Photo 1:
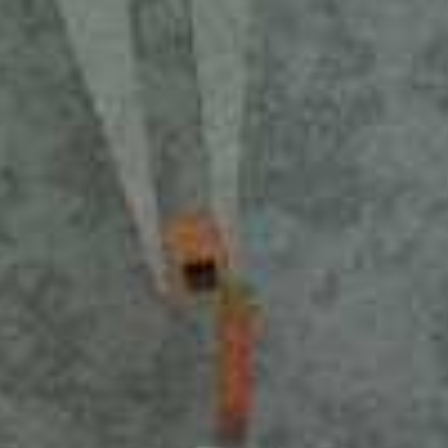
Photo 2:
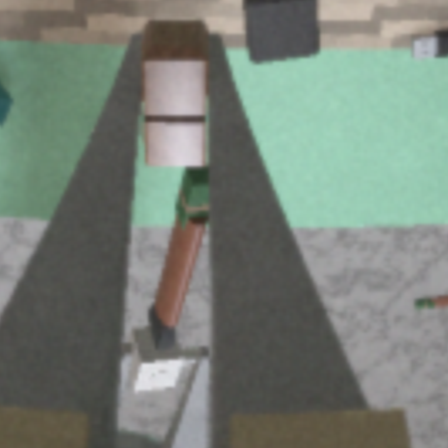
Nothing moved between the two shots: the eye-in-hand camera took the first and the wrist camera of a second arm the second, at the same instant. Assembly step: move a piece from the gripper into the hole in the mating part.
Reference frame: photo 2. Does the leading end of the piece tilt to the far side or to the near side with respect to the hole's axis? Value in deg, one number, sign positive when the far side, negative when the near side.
-3
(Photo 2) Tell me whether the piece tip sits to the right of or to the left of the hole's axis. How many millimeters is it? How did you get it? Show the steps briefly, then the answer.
Leading end at [202, 174], hole at [176, 147]
Gap along the axis ≈ 8.2 mm
Pushed straight in, it lands at [203, 140]
Its miss has a component of 26.8 px right
Scale that way ≈ 5.77 px/mm
Offset = 26.8 / 5.77 = 4.6 mm
Answer: 4.6 mm right
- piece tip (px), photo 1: [234, 297]
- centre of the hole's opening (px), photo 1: [200, 276]
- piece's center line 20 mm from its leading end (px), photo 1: [232, 352]
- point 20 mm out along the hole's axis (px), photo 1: [216, 319]
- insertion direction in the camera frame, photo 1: [-0.16, -0.33, 0.93]
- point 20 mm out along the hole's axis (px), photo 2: [177, 226]
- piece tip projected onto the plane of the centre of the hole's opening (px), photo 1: [227, 281]
